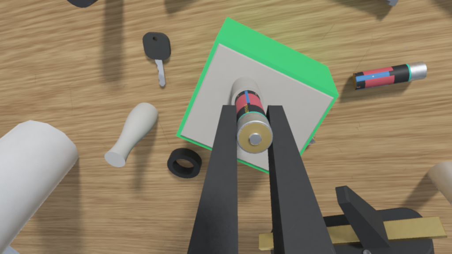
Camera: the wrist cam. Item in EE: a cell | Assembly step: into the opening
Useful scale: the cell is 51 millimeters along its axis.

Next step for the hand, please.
It's lined up and straight, so slide it straight in.
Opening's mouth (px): (247,102)
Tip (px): (247,102)
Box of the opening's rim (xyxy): [234, 90, 260, 115]
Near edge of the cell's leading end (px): (245,90)
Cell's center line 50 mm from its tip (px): (255,138)
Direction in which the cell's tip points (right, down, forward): [0.01, -0.36, 0.93]
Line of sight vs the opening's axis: 16.4 deg
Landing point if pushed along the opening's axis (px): (247,102)
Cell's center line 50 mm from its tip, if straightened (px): (255,137)
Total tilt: 0.1 deg
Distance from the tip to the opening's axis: 0 mm
